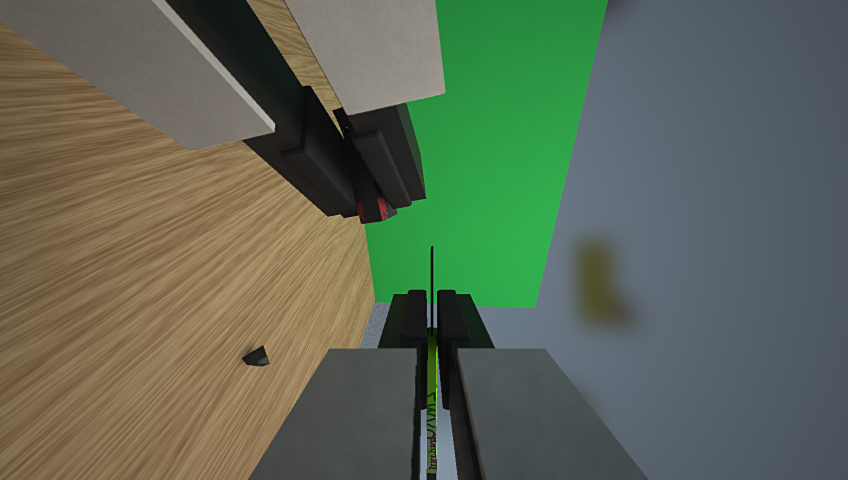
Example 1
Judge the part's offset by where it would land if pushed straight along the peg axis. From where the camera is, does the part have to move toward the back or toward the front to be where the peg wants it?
front

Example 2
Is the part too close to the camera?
No.

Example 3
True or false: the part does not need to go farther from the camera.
True

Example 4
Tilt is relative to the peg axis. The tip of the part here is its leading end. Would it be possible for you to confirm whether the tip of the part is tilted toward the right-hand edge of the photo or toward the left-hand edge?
It is tilted toward the right-hand edge.

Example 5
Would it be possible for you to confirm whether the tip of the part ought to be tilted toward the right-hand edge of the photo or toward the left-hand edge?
It ought to be tilted toward the left-hand edge.

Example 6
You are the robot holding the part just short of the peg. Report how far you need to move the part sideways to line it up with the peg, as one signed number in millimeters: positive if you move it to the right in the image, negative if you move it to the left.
+19.0 mm
